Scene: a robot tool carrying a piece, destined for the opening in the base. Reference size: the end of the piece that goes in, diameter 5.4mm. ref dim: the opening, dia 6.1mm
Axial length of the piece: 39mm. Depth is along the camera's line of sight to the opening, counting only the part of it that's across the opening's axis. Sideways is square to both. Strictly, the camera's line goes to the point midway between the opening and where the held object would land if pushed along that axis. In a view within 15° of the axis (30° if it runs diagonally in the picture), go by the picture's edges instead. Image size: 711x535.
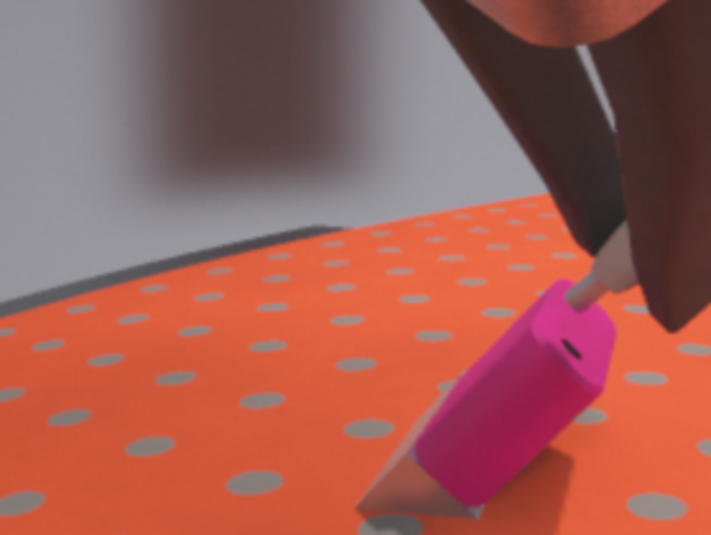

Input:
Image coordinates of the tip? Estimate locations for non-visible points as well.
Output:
(574, 303)
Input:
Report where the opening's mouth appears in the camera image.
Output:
(571, 349)
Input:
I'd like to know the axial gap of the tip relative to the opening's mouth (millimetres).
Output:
7.5 mm
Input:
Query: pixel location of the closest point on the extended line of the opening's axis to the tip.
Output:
(598, 324)
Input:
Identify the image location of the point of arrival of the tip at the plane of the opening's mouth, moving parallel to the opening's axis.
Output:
(547, 328)
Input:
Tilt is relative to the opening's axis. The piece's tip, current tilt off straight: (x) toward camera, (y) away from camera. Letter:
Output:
y
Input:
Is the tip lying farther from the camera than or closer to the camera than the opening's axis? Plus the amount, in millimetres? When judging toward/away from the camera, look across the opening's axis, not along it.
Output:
closer, 2.1 mm
